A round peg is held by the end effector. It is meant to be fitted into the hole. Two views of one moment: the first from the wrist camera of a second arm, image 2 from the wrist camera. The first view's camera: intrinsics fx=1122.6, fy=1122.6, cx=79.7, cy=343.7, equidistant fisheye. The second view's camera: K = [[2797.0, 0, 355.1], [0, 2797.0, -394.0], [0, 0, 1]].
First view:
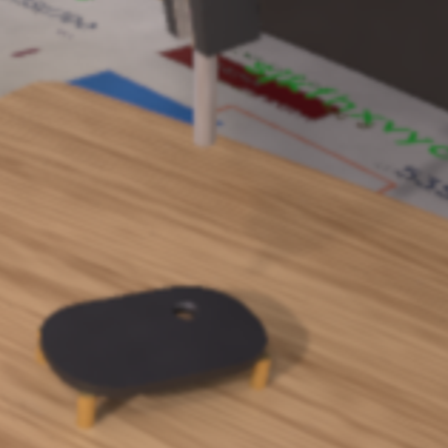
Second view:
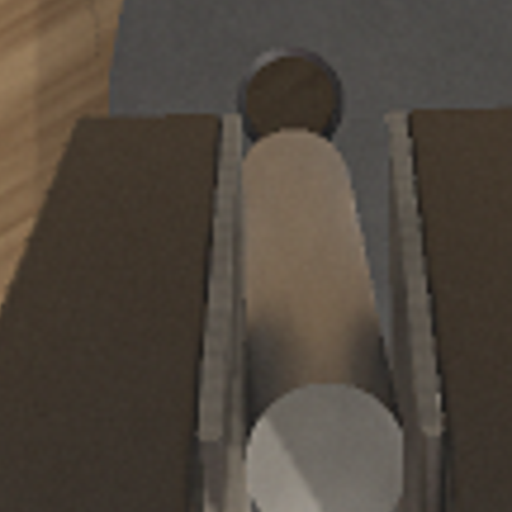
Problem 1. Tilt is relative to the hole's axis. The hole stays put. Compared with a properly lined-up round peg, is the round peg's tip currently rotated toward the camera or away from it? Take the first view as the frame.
The tip is rotated 5° away from the camera.
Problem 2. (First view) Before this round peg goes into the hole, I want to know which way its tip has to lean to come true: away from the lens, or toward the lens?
Toward the lens
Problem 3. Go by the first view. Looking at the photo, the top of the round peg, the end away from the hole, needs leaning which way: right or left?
right
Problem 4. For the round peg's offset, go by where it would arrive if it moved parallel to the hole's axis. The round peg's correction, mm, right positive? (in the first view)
1 mm
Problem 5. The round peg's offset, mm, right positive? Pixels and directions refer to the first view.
-1 mm
